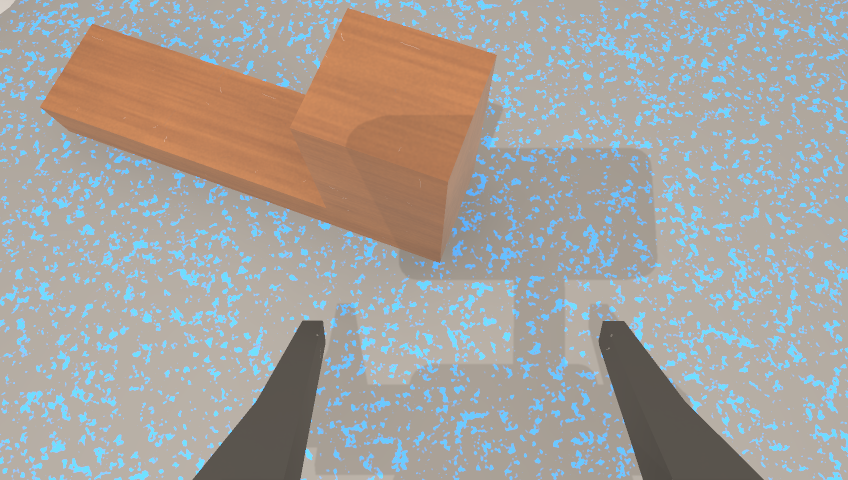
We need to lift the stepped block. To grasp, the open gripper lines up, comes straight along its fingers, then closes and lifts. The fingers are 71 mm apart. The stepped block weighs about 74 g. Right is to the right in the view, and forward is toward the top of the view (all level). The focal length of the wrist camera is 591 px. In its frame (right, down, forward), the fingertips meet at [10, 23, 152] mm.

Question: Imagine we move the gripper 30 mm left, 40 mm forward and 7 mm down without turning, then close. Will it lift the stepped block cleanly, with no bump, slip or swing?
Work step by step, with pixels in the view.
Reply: Open fingertips: [232, 195] and [478, 195]
Their height above the table: 19 mm
Way in: clear.
The fingers overlap it by 23 mm from their tips.
Width at the pads: 39 mm
Once gripped, the pads press on it about 10° from head-on.
Weight: about 74 g
Center of mass: [318, 141]
The pads can hold that.
Answer: Yes.

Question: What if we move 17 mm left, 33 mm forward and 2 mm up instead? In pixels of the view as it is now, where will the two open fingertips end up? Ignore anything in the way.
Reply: [265, 207] and [527, 207]

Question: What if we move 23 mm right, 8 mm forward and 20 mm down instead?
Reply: [416, 313] and [657, 313]

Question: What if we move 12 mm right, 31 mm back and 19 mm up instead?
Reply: [358, 463] and [694, 464]

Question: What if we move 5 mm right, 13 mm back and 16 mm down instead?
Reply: [349, 386] and [607, 387]

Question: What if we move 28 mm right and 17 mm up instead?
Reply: [434, 319] and [743, 320]

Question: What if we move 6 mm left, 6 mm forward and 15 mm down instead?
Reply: [313, 317] and [564, 317]
